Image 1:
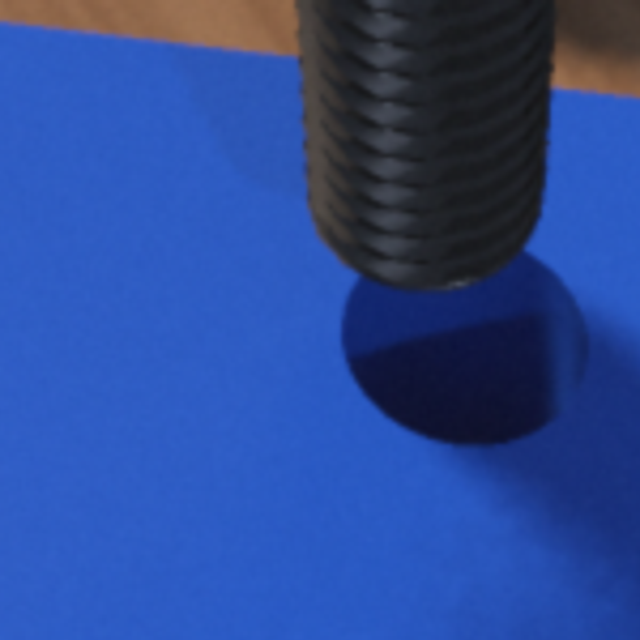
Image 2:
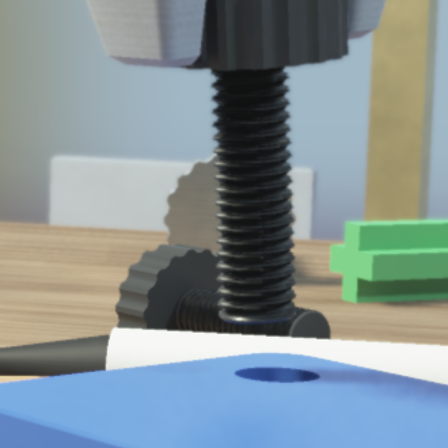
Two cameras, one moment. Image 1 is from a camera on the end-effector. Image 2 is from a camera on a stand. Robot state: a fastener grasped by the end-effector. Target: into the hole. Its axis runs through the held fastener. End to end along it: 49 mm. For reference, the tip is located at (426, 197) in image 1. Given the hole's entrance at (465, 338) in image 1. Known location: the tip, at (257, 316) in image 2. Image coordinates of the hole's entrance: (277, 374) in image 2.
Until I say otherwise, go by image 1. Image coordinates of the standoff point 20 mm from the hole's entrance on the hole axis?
(517, 81)

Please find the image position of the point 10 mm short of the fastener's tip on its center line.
(426, 62)

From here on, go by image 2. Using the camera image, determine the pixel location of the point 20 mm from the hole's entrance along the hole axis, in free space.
(282, 242)

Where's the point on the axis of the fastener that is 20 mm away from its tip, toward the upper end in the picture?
(253, 184)

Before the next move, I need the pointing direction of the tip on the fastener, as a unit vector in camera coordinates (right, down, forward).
[0.04, 0.97, 0.23]

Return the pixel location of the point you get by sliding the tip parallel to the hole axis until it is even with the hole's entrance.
(255, 375)

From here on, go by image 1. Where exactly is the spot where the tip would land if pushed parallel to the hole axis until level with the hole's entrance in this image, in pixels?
(407, 306)

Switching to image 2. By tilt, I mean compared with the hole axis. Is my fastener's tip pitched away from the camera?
Yes.

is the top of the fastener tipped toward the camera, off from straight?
yes

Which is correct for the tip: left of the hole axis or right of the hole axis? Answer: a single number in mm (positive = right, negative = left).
-3

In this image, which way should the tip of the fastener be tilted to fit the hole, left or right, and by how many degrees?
Left, 4 degrees

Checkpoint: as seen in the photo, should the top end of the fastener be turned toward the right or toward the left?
right

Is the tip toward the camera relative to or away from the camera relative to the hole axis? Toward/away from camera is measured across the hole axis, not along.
toward

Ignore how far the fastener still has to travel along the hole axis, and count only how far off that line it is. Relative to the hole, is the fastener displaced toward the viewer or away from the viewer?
Toward the viewer
